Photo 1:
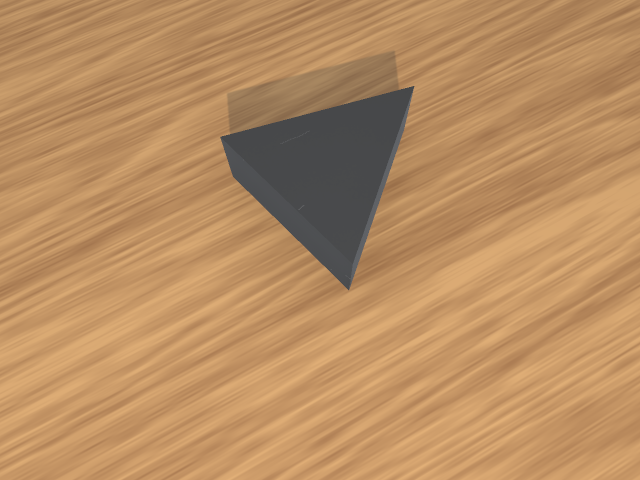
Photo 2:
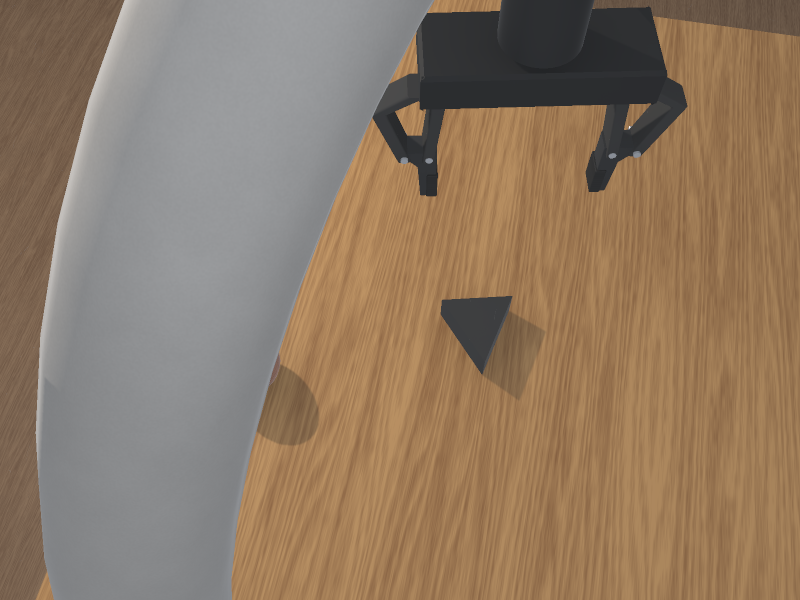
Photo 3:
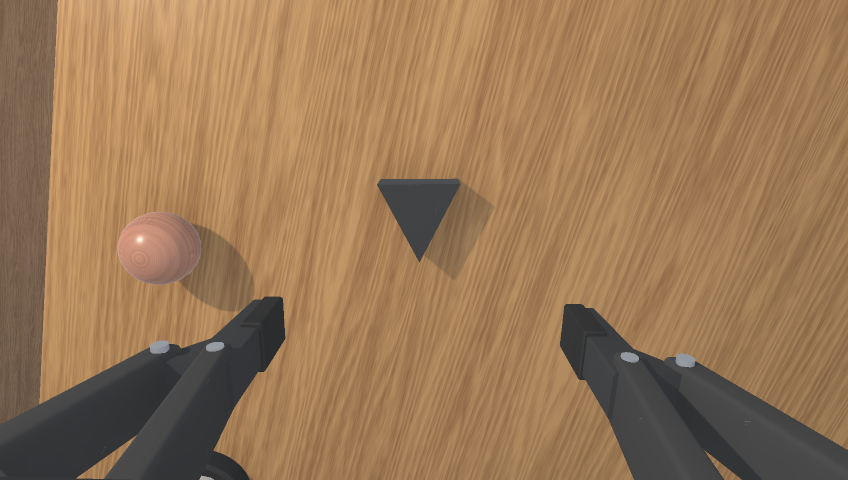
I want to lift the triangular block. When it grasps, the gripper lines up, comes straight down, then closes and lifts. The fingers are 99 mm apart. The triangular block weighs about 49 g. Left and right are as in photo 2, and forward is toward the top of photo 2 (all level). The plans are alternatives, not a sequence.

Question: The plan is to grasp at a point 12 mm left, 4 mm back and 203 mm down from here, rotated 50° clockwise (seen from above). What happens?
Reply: It's held firmly, and lifts cleanly.

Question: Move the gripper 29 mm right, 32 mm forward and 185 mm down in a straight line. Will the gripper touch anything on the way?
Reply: No

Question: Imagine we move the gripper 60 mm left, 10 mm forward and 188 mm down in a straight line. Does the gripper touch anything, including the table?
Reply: No.
